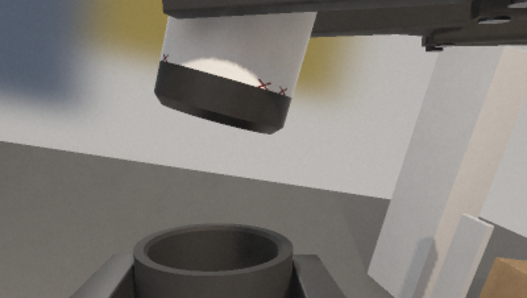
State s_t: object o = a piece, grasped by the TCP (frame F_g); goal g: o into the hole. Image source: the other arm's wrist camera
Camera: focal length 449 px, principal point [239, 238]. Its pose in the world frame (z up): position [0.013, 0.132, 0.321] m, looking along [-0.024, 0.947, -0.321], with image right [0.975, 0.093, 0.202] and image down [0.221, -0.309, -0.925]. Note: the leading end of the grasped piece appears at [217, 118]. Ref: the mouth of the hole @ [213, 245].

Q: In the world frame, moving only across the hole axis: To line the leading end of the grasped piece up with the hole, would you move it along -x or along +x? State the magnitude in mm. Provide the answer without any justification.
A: 1.8 mm -x

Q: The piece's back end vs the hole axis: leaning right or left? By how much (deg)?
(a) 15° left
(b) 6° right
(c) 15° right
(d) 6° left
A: c

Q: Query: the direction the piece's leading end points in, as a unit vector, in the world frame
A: [-0.06, -0.02, -1.00]

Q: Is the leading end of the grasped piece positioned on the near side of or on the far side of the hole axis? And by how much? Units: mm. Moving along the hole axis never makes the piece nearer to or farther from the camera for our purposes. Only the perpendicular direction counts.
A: 2.0 mm to the near side
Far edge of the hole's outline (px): [213, 226]
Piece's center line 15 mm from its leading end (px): [234, 50]
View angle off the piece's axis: 86°
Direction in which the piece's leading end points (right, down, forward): [-0.26, 0.92, 0.30]
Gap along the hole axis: 31.6 mm
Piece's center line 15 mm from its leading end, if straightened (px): [216, 48]
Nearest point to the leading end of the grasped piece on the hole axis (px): [211, 118]
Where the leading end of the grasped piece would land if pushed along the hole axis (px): [219, 247]
